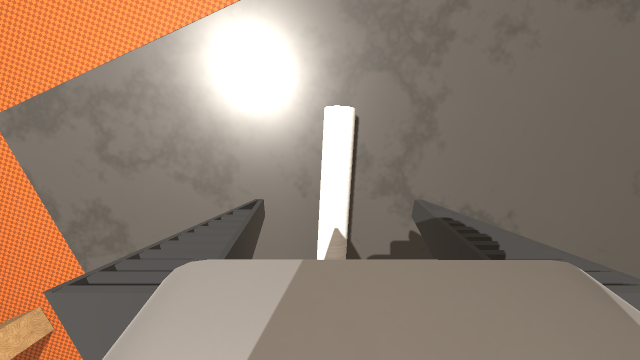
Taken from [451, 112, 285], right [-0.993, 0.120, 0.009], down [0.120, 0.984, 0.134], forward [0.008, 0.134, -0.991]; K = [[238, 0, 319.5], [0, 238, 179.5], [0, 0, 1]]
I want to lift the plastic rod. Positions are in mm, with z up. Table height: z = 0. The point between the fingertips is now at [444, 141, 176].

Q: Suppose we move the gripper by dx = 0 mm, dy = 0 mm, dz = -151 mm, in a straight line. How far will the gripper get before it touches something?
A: All the way
